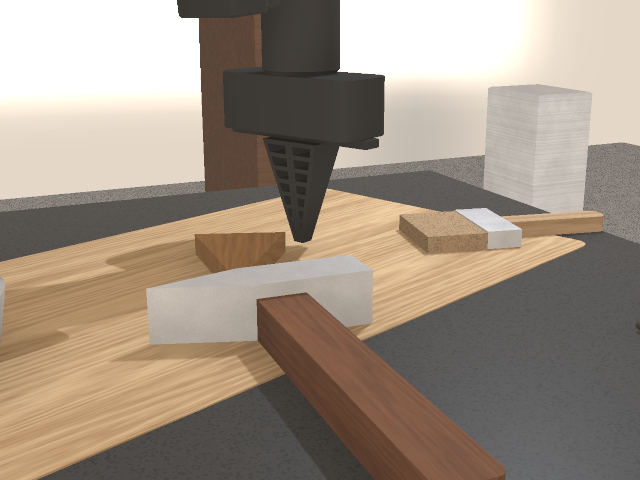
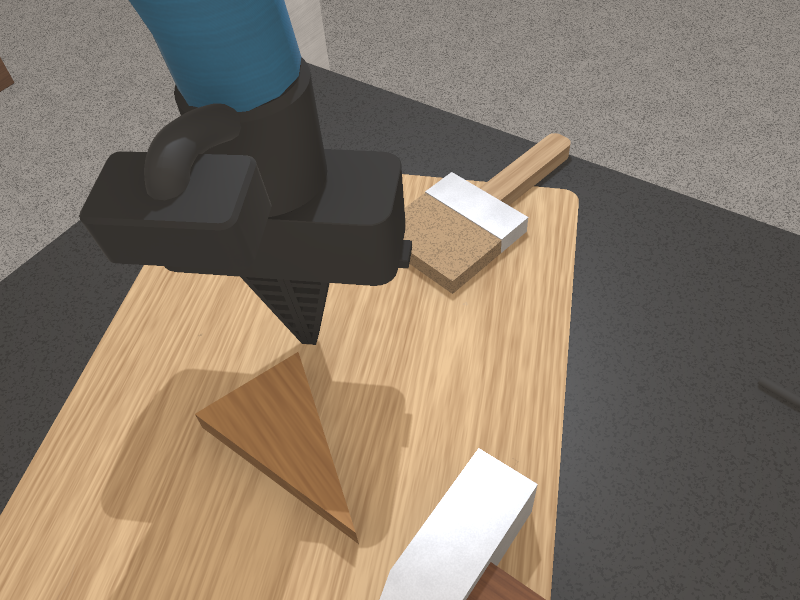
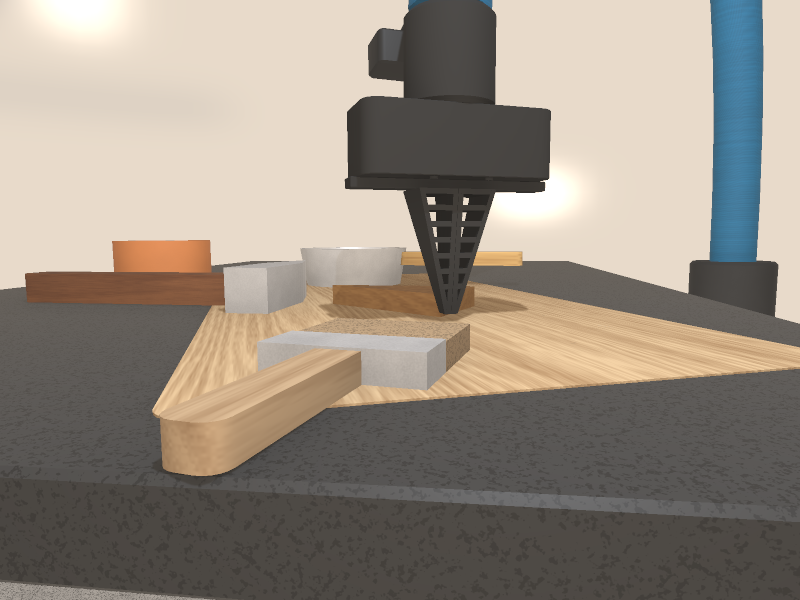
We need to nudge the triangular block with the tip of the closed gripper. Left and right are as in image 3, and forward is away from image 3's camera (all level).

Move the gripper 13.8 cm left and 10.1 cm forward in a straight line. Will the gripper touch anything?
Yes
